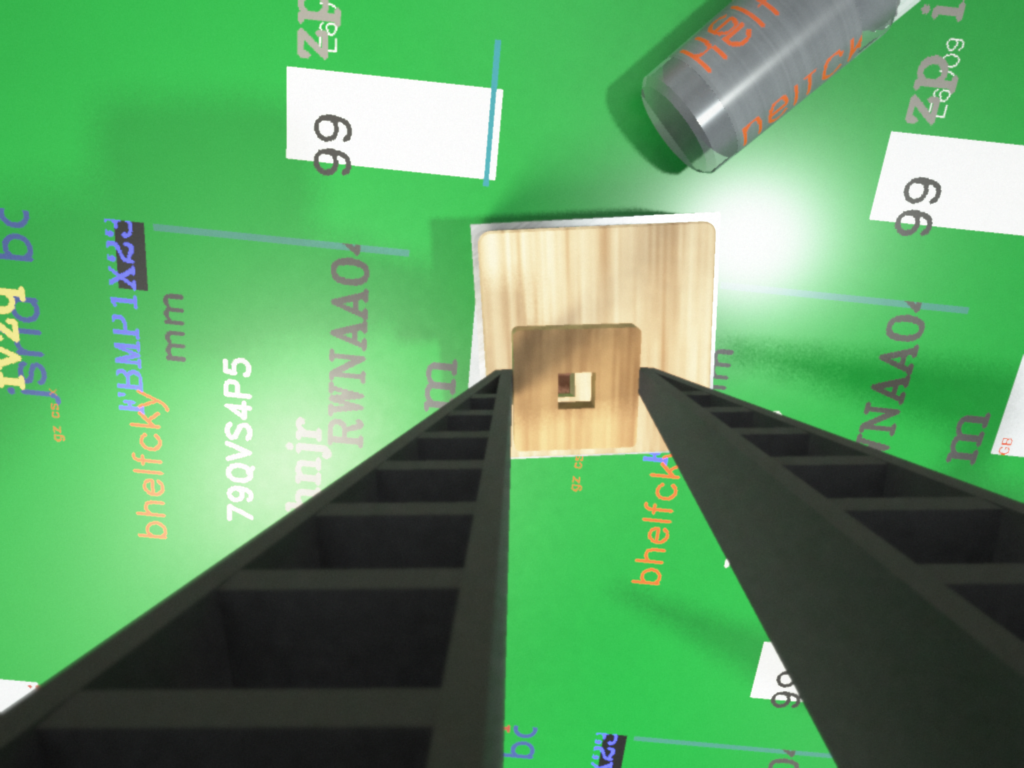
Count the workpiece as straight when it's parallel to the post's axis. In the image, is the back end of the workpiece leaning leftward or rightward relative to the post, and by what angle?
Rightward, 3°
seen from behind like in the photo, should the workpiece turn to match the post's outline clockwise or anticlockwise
anticlockwise
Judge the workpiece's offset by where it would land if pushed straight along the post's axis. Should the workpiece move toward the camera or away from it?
away
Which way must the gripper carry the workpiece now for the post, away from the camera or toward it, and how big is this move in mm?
Away from the camera, 1.0 mm.
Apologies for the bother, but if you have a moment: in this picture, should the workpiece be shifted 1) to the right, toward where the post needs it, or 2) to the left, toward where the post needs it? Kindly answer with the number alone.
2
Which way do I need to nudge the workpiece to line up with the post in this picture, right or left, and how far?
Left, 2.6 mm
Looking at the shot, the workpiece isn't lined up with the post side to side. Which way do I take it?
Left
